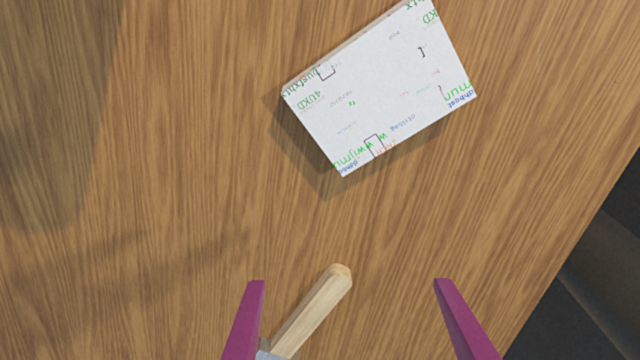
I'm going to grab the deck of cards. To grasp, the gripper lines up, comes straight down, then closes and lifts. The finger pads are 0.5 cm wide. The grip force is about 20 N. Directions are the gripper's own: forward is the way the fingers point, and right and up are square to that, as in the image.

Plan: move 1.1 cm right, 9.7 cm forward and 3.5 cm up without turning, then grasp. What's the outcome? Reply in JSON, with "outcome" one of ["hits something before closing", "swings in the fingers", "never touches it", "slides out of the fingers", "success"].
{"outcome": "hits something before closing"}
